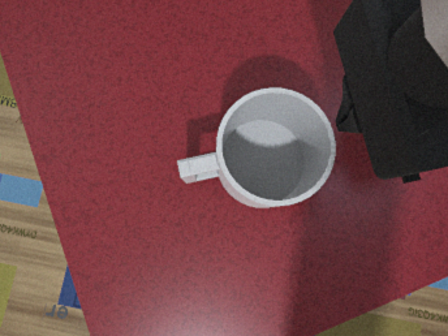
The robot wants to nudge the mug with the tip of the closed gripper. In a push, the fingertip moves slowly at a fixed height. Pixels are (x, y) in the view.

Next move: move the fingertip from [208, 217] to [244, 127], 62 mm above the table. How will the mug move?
It slides, and turns clockwise by about 50° (seen from above).
